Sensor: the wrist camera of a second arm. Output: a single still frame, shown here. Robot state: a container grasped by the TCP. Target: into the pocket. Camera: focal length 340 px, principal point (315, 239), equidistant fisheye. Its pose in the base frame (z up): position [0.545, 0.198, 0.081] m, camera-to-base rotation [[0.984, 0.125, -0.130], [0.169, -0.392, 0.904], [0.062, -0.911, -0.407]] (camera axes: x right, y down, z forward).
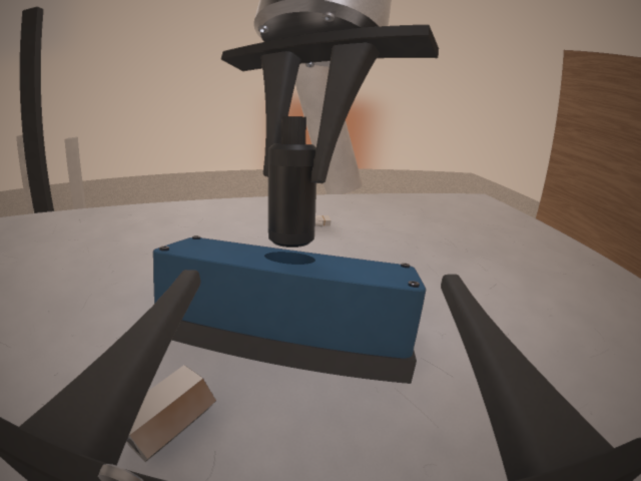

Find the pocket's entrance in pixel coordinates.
(290, 257)
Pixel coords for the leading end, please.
(291, 241)
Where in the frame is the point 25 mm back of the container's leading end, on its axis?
(292, 187)
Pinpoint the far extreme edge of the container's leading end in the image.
(291, 235)
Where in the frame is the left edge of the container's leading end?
(272, 241)
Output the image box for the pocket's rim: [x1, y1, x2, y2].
[264, 251, 315, 264]
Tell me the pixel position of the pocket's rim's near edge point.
(289, 264)
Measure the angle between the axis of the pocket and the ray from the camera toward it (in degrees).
76°
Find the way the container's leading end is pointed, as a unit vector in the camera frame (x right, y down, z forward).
[-0.04, 0.95, 0.30]
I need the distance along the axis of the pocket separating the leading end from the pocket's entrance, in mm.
8.4 mm
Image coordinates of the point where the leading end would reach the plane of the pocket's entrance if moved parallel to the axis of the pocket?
(289, 259)
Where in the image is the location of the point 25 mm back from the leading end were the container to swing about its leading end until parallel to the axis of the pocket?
(296, 187)
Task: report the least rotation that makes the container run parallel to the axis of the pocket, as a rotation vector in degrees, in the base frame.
[-8, 2, -1]
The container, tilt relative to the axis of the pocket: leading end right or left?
right
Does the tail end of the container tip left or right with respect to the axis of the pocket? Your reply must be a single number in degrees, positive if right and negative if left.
-4
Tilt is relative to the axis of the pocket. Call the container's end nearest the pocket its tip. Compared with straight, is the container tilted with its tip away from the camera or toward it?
It's tilted with its tip away from the camera.
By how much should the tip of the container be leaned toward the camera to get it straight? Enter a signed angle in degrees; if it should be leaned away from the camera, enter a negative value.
7°
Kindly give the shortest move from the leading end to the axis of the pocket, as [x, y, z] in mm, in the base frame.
[-0.5, 2.7, -0.7]
